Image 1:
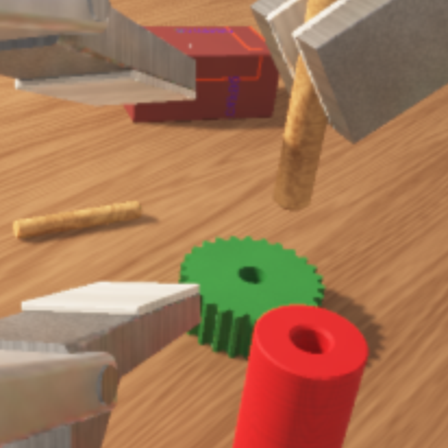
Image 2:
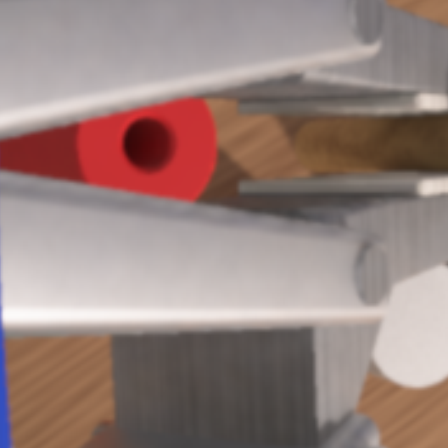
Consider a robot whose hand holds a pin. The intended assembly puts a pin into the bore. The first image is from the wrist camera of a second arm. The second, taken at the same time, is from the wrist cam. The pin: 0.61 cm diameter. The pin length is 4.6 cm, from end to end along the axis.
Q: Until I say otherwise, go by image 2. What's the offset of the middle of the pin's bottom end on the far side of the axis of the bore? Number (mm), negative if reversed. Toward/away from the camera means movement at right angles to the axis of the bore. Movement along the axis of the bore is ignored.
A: 9.8
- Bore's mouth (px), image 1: (311, 338)
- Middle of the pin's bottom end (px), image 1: (290, 203)
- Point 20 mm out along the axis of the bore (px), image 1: (332, 249)
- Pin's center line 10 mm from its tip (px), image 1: (301, 148)
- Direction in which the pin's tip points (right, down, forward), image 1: [-0.08, 0.85, 0.52]
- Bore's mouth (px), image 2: (148, 143)
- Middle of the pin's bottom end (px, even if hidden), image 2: (314, 146)
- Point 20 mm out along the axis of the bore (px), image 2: (205, 140)
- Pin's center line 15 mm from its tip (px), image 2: (379, 144)
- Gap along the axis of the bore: 30.0 mm
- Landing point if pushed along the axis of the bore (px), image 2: (212, 148)
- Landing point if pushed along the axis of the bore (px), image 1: (262, 344)
